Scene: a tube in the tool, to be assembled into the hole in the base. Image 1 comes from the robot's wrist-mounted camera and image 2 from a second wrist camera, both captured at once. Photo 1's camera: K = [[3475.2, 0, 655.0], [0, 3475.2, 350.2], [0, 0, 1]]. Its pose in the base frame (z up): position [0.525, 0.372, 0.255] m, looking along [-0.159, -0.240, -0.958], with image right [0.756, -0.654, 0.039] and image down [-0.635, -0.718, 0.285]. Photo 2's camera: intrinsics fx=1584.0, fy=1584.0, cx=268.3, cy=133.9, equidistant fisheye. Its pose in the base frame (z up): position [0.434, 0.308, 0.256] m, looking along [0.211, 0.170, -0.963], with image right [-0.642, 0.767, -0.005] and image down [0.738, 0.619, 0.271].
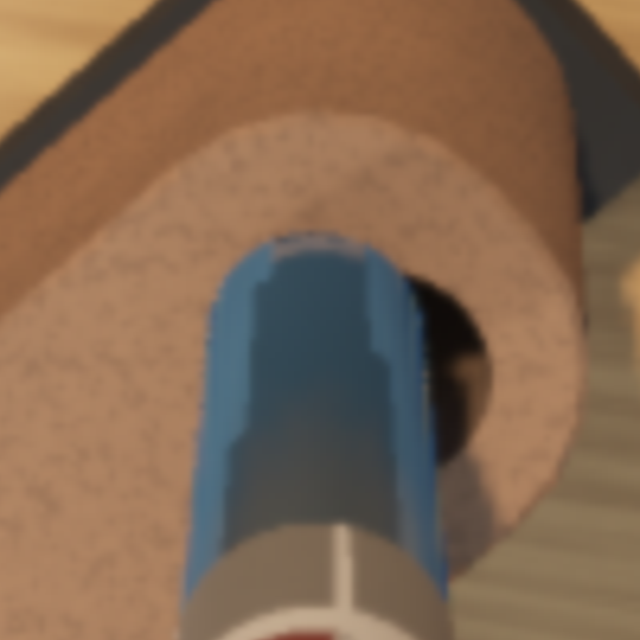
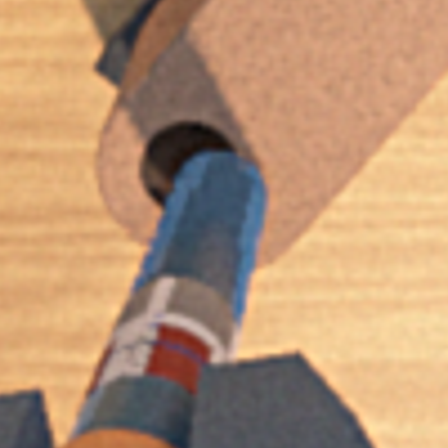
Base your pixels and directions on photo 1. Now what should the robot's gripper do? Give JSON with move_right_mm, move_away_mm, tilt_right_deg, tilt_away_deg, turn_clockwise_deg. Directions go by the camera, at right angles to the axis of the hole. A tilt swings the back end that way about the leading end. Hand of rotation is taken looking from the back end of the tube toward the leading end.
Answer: {"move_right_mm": 3.8, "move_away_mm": 2.6, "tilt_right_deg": -3, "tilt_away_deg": -1, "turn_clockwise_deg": 0}
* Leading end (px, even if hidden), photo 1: (314, 330)
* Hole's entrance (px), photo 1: (379, 377)
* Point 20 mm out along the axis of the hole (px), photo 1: (364, 498)
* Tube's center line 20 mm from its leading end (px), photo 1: (315, 456)
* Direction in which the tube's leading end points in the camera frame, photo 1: [-0.09, -0.31, 0.95]
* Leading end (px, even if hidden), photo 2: (221, 196)
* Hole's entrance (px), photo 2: (189, 169)
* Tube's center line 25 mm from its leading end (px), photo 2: (198, 266)
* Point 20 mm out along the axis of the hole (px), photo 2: (180, 224)
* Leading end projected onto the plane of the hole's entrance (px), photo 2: (221, 191)
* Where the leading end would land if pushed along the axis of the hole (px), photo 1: (316, 320)
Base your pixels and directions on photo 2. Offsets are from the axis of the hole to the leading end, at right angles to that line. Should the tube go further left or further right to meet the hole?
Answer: left
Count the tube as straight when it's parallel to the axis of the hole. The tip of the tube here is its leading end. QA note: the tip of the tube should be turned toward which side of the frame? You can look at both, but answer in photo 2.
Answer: Left
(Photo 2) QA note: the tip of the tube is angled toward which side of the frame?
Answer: Right
